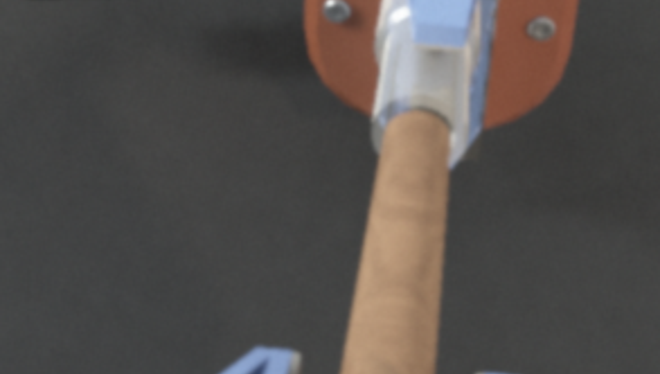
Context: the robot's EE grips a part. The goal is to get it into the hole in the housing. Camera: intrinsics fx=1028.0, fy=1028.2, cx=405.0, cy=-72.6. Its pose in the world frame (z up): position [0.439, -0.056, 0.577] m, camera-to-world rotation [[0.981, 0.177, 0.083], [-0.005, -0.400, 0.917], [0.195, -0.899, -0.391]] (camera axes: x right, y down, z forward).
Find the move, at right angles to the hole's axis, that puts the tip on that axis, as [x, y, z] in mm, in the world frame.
[0.7, 0.1, -3.7]
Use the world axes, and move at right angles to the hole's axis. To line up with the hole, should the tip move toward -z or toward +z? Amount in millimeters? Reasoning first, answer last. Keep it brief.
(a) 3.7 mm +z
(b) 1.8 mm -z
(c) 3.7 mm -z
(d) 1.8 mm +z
Move to the right ≈ 0.2 mm, along [0.99, -0.07, 0.12]
Move further from the camera ≈ 3.8 mm, along [0.13, 0.03, -0.99]
z: 0.2 × 0.12 + 3.8 × -0.99 = -3.7 mm
Answer: c
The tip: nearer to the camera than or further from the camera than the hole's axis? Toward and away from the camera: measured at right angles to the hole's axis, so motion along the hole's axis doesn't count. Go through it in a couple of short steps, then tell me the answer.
Tip at [417, 137], hole at [419, 135]
Gap along the axis ≈ 5.6 mm
Pushed straight in, it lands at [420, 111]
Its miss has a component of 24.0 px nearer to the camera
Scale that way ≈ 6.35 px/mm
Offset = 24.0 / 6.35 = 3.8 mm
Answer: Nearer
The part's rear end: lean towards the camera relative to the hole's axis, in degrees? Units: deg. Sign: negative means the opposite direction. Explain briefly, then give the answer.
Tip at [417, 137]
30 mm back along its center line: [395, 311]
If it were straight, that would be at [400, 325]
The difference has a component of 12.6 px nearer to the camera
At about 7.63 px/mm, that's 12.6 / 7.63 = 1.7 mm
Its rear end leans asin(1.7 / 30) = 3° that way, so its tip points further from the camera
Answer: 3
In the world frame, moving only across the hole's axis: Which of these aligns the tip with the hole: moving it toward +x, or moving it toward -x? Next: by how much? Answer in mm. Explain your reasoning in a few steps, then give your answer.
Move to the right ≈ 0.2 mm, along [0.99, -0.07, 0.12]
Move further from the camera ≈ 3.8 mm, along [0.13, 0.03, -0.99]
x: 0.2 × 0.99 + 3.8 × 0.13 = 0.7 mm
Answer: +x, 0.7 mm
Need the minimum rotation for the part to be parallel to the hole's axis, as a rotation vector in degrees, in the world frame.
[3, 0, 1]
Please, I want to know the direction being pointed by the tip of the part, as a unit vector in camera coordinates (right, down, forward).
[0.08, -0.37, 0.92]
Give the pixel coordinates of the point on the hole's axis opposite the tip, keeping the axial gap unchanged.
[417, 162]
